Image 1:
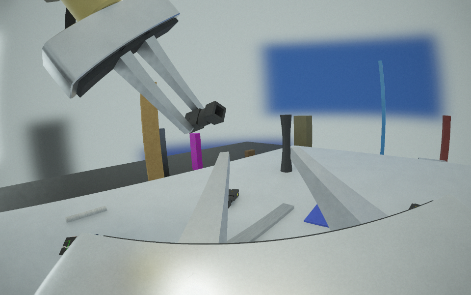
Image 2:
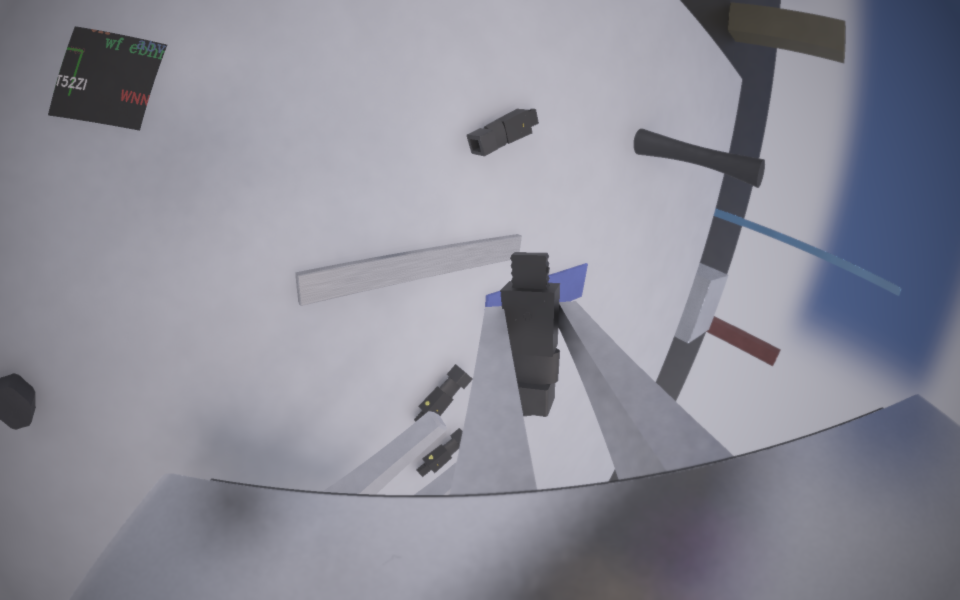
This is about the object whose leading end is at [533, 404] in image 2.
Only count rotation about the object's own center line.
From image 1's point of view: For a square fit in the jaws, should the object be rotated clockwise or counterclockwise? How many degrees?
21.0° clockwise

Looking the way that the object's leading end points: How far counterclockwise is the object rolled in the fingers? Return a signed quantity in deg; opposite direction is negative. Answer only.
-21.0
